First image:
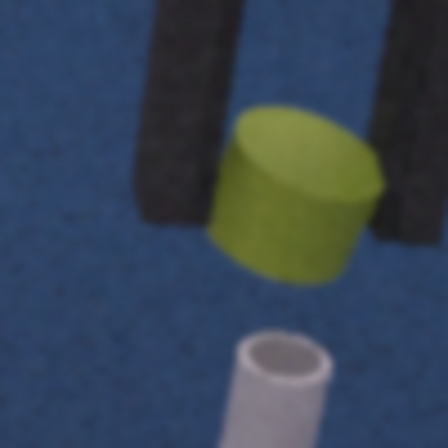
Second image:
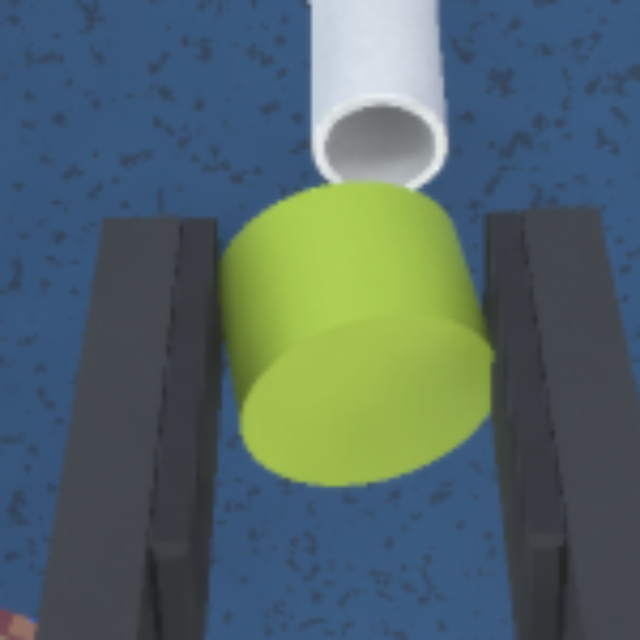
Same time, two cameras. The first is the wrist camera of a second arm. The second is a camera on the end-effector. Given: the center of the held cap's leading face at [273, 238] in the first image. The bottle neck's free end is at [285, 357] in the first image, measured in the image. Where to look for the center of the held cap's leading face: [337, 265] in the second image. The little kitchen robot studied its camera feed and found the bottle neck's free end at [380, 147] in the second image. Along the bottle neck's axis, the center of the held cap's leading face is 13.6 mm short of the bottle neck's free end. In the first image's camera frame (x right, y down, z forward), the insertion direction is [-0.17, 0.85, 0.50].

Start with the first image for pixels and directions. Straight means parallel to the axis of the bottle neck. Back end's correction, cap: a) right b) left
b
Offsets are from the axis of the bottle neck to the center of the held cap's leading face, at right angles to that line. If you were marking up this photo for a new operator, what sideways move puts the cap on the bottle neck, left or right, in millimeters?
Right, 3.7 mm
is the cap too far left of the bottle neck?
yes
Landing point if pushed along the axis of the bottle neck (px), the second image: [335, 129]
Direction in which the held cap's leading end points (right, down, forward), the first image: [-0.36, 0.78, 0.52]
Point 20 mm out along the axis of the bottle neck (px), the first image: [316, 197]
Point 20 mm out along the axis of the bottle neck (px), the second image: [389, 358]
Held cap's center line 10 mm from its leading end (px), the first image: [307, 162]
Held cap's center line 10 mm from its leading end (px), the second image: [368, 387]
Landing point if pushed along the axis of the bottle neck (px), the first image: [252, 345]
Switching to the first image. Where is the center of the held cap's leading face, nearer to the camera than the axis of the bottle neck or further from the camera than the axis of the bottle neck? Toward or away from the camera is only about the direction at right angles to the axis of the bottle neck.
Further
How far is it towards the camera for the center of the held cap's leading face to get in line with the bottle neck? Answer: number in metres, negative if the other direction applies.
0.0011
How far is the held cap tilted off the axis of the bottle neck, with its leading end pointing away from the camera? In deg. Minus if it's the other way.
2
